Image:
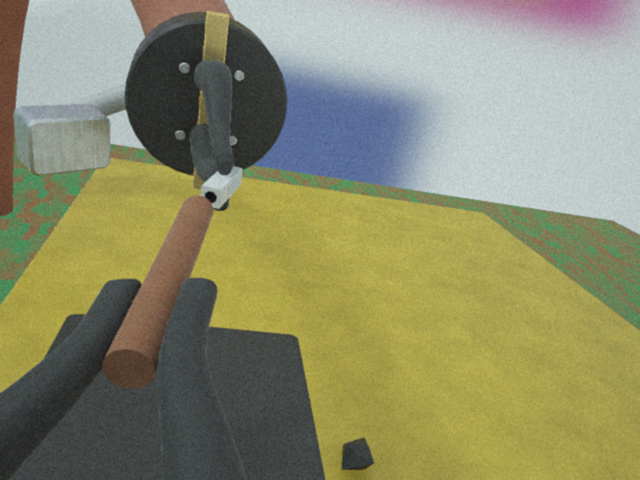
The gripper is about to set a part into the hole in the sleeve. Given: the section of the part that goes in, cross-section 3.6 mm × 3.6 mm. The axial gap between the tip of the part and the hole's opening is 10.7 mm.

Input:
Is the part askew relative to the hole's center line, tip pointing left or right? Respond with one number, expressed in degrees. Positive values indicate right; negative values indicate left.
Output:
-11
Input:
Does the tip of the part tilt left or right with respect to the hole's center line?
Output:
Left
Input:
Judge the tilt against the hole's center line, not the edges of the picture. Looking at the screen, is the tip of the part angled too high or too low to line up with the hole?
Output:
Too high
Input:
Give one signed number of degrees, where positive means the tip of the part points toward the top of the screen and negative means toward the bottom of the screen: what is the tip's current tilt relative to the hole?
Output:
2
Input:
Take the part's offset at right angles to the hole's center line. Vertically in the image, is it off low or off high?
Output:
High
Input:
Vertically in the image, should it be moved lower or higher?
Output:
Lower
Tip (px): (201, 200)
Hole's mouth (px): (210, 197)
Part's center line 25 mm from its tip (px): (186, 237)
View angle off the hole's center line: 30°
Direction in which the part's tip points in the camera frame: [-0.03, -0.46, 0.89]
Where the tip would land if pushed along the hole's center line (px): (213, 189)
